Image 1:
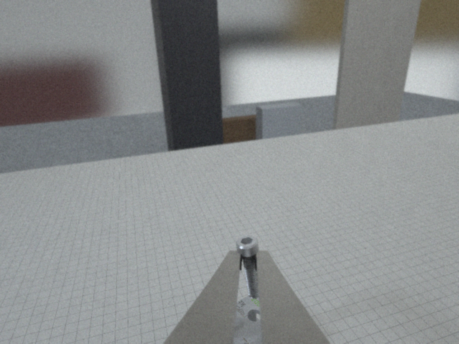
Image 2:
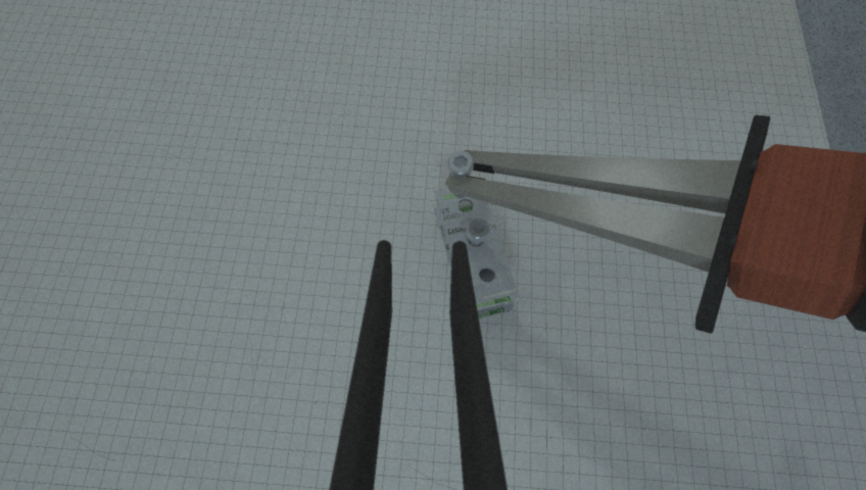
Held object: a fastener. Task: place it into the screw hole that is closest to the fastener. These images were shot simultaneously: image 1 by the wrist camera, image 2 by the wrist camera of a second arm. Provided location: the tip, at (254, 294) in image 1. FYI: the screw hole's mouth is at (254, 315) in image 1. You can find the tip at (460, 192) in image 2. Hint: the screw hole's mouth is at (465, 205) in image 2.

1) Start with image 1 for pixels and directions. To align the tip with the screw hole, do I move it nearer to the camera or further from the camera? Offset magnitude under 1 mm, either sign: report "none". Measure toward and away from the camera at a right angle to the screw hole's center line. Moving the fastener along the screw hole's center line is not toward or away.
Nearer
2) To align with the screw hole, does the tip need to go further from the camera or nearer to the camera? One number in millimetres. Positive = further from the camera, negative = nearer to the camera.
-4.2
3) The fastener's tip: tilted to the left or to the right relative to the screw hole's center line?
Right
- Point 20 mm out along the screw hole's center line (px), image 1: (254, 289)
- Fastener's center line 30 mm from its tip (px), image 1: (248, 253)
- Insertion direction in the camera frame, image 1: [0.03, 0.92, 0.40]
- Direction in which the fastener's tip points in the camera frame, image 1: [0.15, 0.92, 0.37]
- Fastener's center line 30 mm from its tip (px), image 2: (460, 169)
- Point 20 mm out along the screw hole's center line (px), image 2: (468, 188)
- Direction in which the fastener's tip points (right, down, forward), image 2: [0.05, 0.28, 0.96]
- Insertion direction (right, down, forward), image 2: [-0.01, 0.38, 0.93]
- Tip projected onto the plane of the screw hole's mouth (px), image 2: (458, 202)
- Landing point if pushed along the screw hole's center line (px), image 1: (254, 309)
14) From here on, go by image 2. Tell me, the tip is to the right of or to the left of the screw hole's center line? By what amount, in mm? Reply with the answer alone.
Left, 4.0 mm
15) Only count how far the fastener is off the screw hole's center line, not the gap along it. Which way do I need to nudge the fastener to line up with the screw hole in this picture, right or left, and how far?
Right, 4.0 mm
